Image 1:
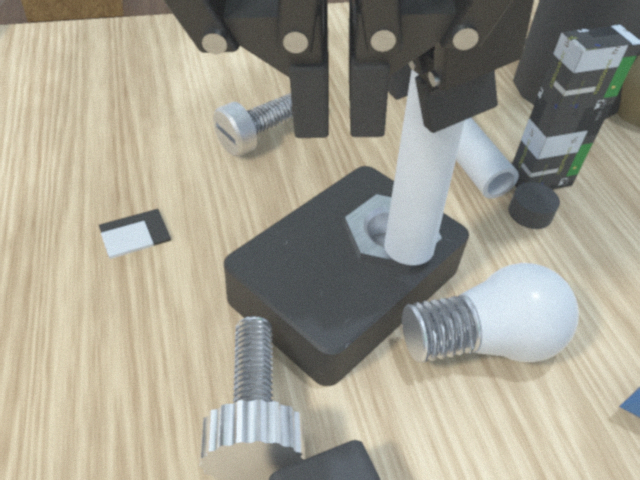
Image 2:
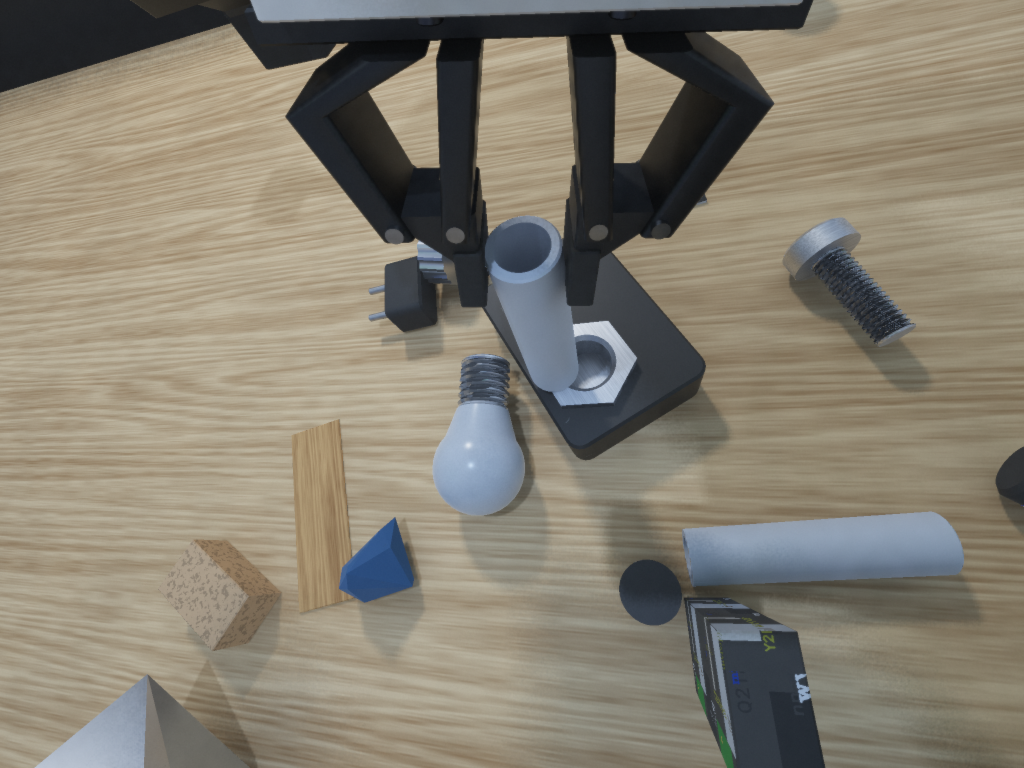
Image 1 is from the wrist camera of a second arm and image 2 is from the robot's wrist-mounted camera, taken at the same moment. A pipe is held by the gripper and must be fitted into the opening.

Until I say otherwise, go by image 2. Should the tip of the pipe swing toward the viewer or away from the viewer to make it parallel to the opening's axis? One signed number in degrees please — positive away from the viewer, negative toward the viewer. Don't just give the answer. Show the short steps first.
If it were straight, the pipe would be seen about 24° from end-on
It's seen about 23° from end-on
Its rear end leans 24 - 23 = 1° toward the viewer, so its tip points away from the viewer
Answer: -1
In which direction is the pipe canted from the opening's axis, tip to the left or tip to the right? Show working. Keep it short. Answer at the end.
Tip at x=554, y=368
50 mm back along its center line: x=540, y=317
If it were straight, that would be at x=530, y=318
The difference has a component of 9.5 px to the right
At about 2.76 px/mm, that's 9.5 / 2.76 = 3.4 mm
Its rear end leans asin(3.4 / 50) = 4° that way, so its tip points to the left
Answer: left
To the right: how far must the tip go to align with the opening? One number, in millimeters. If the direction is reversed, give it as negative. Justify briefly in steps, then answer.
Tip at x=554, y=368, opening at x=584, y=362
Gap along the axis ≈ 1.0 mm
Pushed straight in, it lands at x=554, y=369
Its miss has a component of 31.2 px to the left
Scale that way ≈ 2.18 px/mm
Offset = 31.2 / 2.18 = 14.3 mm
Answer: 14.3
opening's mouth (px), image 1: x=393, y=227
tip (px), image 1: x=409, y=247
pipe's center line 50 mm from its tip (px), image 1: x=426, y=157
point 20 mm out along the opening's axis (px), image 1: x=399, y=196
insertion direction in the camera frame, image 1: [-0.06, 0.67, 0.74]
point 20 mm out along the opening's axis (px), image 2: x=579, y=344
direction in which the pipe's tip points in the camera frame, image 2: [0.18, 0.34, 0.92]
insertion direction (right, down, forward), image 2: [0.25, 0.34, 0.91]
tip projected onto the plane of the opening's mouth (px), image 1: x=408, y=248
